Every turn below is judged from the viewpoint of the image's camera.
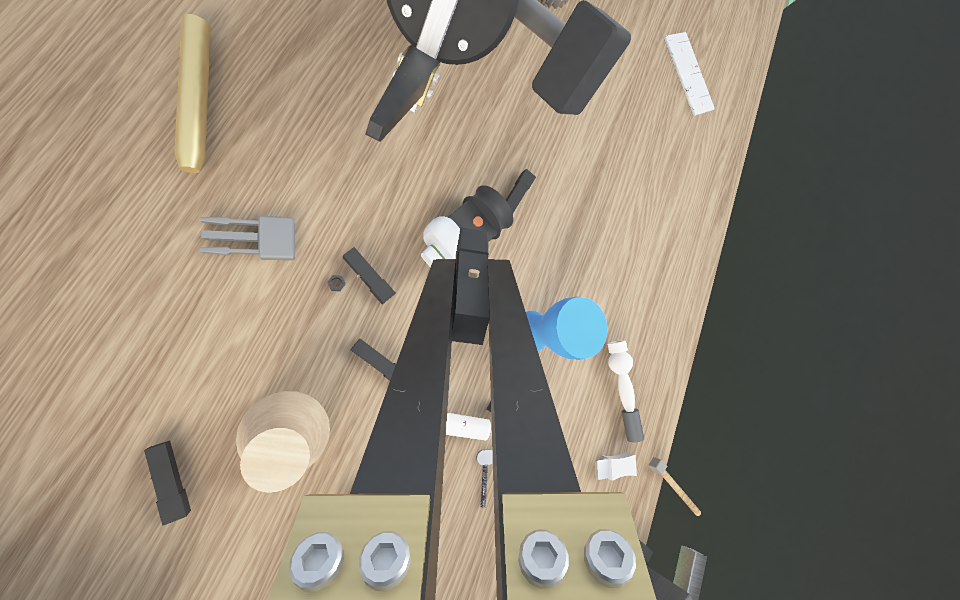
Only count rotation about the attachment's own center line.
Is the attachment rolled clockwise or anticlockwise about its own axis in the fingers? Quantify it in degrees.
clockwise, 10°
